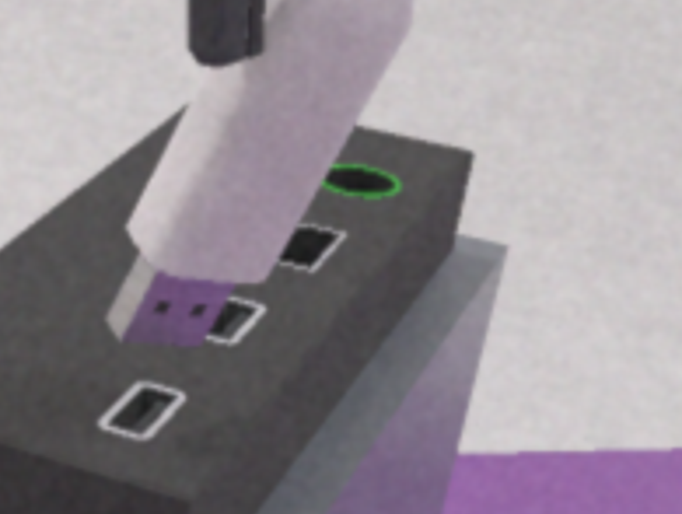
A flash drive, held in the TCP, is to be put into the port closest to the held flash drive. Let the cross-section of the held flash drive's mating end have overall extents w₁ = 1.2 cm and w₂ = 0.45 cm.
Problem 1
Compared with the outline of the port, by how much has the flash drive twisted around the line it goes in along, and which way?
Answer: Clockwise, 40°.

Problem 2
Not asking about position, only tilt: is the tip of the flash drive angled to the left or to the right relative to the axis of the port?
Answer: Left

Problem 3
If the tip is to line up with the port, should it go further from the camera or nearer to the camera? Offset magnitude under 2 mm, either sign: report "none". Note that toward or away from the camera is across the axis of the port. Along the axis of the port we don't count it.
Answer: none

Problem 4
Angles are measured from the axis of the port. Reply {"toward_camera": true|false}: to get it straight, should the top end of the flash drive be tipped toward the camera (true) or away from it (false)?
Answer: {"toward_camera": false}

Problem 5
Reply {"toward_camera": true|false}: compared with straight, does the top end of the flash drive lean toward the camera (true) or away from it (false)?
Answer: {"toward_camera": true}

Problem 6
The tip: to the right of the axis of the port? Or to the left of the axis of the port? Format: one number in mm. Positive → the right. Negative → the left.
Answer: -0.1

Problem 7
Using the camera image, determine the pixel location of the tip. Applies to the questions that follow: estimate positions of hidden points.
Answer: (152, 333)

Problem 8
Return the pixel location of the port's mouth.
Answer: (143, 410)

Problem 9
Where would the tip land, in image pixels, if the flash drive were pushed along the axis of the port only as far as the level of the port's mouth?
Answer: (142, 409)

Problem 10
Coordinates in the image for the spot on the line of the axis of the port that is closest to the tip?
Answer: (153, 334)
